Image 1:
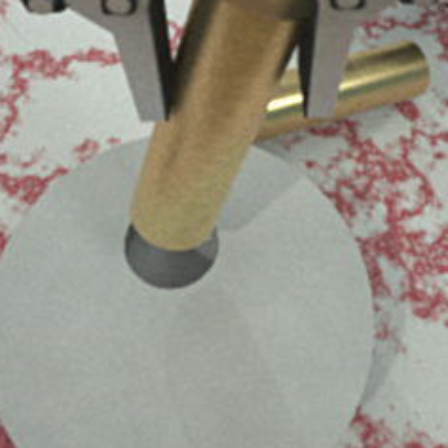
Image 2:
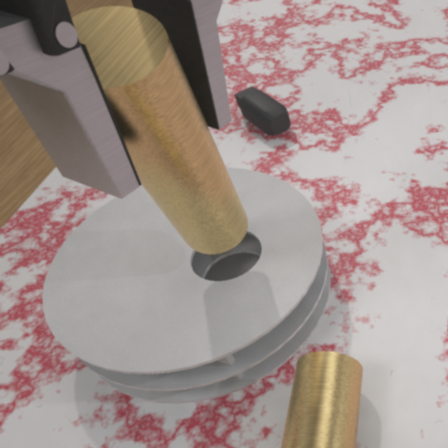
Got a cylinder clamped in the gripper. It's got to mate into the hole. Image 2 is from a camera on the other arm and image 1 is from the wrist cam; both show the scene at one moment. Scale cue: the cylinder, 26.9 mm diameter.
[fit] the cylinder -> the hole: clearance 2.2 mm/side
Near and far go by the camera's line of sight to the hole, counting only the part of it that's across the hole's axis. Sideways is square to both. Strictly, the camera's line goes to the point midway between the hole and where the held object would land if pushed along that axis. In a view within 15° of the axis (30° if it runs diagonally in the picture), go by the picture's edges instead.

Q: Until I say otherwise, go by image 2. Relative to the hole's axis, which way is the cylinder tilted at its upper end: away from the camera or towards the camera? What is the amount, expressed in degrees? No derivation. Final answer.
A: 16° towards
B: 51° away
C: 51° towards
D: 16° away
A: A

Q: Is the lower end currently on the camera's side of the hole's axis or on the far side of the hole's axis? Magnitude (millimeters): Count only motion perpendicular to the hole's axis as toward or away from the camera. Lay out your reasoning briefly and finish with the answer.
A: Image 2: lower end at (214,224), hole at (226,253)
Image 1: lower end at (172,212), hole at (171,242)
Let g be the gap along the axis, d the offset away from image 2's camera, and s the offset to the right in image 2
s ≈ 0.8 mm
In image 2 it looks 12.5 mm out along the axis: 0.73 g + 0.69 d = 12.5
In image 1 it looks 8.8 mm out along the axis: 0.4 g - 0.71 d + 0.58 s = 8.8
Solving: g = 18.4 mm, d = -1.4 mm
Answer: camera's side, 1.4 mm
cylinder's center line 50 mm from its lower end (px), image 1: (217,96)
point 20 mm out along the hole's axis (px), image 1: (172,215)
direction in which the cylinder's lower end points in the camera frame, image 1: [-0.30, 0.74, 0.60]
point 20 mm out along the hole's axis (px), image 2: (210,221)
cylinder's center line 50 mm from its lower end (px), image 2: (166,143)
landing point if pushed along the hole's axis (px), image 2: (228,254)
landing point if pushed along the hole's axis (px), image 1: (172,237)
